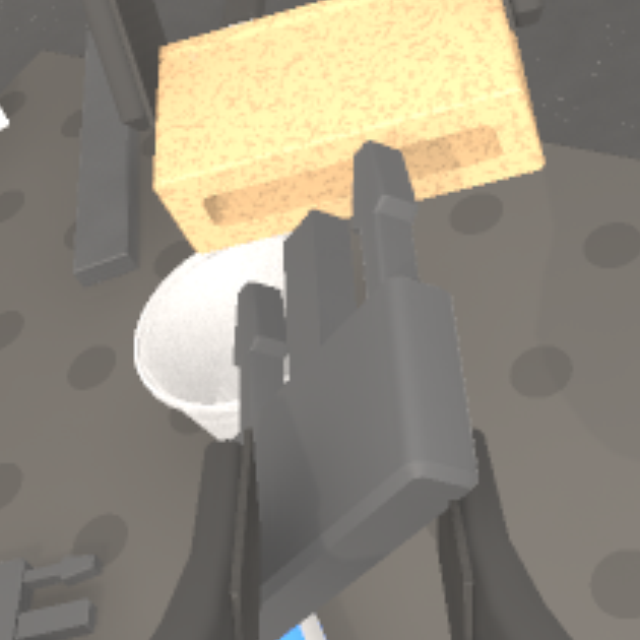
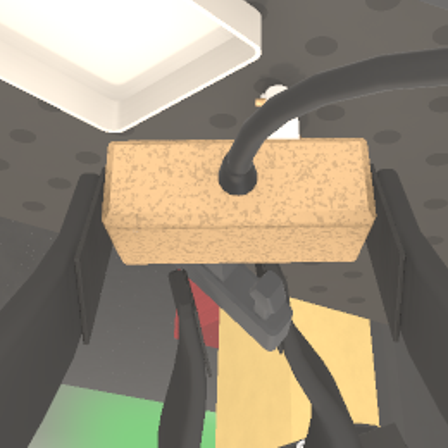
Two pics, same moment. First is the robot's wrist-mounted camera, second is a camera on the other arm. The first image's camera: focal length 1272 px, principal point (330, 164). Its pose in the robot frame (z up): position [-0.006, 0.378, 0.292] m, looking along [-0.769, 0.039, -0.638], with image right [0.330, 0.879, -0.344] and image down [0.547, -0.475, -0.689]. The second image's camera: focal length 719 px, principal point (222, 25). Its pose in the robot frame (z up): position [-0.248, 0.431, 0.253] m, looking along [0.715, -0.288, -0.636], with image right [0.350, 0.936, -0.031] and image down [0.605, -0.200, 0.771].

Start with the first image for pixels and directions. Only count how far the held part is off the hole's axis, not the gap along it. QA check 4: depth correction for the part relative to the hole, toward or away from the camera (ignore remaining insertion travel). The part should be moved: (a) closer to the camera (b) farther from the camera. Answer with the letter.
a
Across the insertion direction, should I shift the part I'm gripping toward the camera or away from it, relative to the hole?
I should shift it toward the camera.
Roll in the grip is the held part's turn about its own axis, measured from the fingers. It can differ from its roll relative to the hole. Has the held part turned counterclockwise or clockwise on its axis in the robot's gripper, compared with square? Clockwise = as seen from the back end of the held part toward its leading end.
clockwise
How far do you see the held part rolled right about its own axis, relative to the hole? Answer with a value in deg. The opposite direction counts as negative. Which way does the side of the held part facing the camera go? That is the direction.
-42
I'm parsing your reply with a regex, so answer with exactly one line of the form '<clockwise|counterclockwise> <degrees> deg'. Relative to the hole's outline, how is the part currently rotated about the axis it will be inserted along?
counterclockwise 42 deg
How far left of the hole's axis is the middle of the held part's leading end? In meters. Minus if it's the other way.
+0.0045
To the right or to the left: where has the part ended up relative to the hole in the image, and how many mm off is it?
To the left, 4.5 mm
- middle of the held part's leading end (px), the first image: (315, 228)
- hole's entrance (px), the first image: (349, 178)
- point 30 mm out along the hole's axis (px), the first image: (369, 395)
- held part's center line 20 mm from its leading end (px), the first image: (324, 374)
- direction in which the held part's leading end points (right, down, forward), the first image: [-0.06, -0.74, 0.67]
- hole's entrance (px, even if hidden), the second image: (238, 225)
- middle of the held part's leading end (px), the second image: (216, 237)
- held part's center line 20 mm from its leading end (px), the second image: (218, 263)
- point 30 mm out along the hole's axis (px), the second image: (239, 266)
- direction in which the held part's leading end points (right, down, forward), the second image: [-0.02, -0.55, -0.83]
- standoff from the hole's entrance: 0.0065 m
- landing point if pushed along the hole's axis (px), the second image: (215, 226)
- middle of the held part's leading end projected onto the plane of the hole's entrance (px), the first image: (312, 185)
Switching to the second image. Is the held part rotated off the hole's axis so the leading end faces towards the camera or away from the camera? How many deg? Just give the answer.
0°
